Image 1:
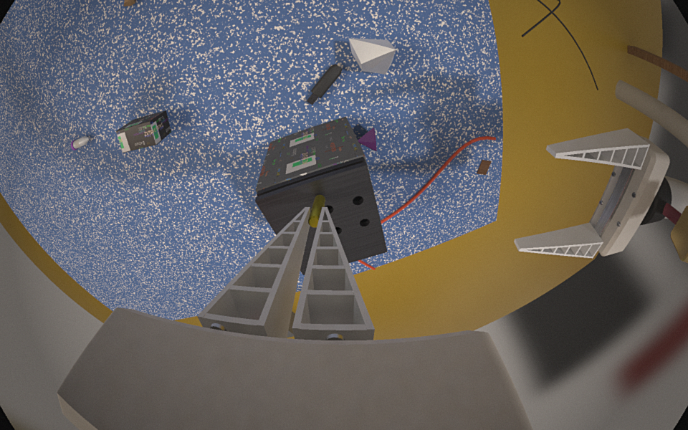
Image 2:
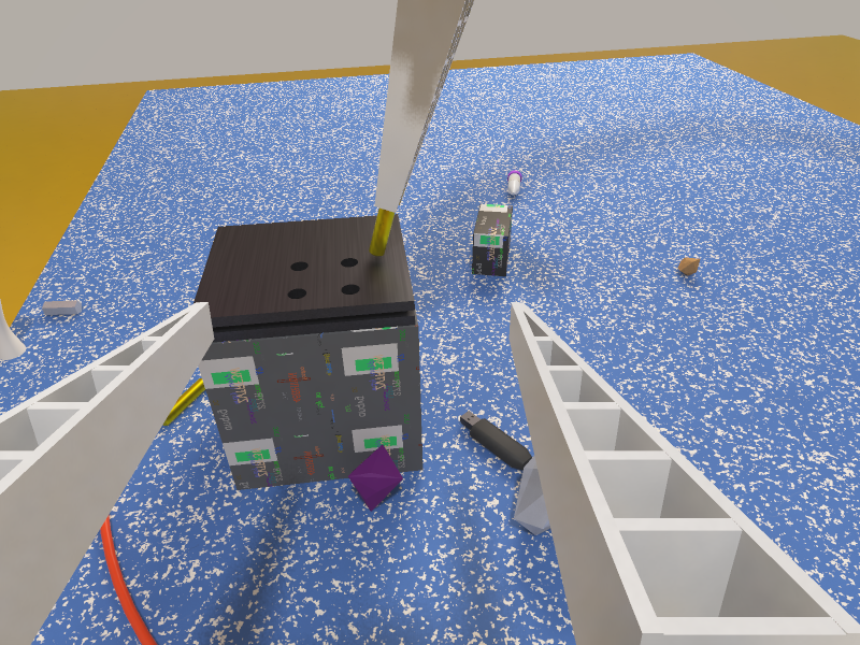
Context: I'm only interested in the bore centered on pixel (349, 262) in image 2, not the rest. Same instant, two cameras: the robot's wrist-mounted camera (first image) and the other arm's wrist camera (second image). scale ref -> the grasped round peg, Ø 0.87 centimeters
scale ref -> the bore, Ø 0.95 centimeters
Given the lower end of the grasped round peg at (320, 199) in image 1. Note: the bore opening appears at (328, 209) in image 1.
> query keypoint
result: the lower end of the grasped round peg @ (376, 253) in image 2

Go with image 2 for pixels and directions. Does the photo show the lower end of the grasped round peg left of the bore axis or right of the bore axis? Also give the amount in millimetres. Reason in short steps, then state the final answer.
Tip at (376, 253), bore at (349, 262)
Gap along the axis ≈ 3.0 mm
Pushed straight in, it lands at (376, 258)
Its miss has a component of 27.5 px right
Scale that way ≈ 1.84 px/mm
Offset = 27.5 / 1.84 = 14.9 mm
=> Right, 14.9 mm

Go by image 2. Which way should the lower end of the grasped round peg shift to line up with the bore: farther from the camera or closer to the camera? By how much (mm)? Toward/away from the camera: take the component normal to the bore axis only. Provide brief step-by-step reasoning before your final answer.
Image 2: tip at (376, 253), bore at (349, 262)
Image 1: tip at (320, 199), bore at (328, 209)
Let g be the gap along the axis, d the offset away from image 2's camera, and s the offset to the right in image 2
s ≈ 14.9 mm
In image 2 it looks 3.5 mm out along the axis: 0.86 g + 0.51 d - 0.01 s = 3.5
In image 1 it looks -5.3 mm across the axis (right is positive): -0.98 d - 0.21 s = -5.3
Solving: g = 2.9 mm, d = 2.2 mm
=> Closer, 2.2 mm

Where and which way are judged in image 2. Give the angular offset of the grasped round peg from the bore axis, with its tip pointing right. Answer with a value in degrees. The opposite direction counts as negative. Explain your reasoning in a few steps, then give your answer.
Tip at (376, 253)
20 mm back along its center line: (384, 220)
If it were straight, that would be at (373, 220)
The difference has a component of 10.8 px right
At about 1.9 px/mm, that's 10.8 / 1.9 = 5.7 mm
Its back end leans asin(5.7 / 20) = 17° that way, so its tip points left
=> -17
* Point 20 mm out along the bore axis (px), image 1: (330, 225)
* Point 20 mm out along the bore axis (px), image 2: (345, 229)
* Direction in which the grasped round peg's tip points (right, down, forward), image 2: [-0.26, 0.83, 0.50]
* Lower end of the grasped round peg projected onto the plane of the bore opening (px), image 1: (319, 197)
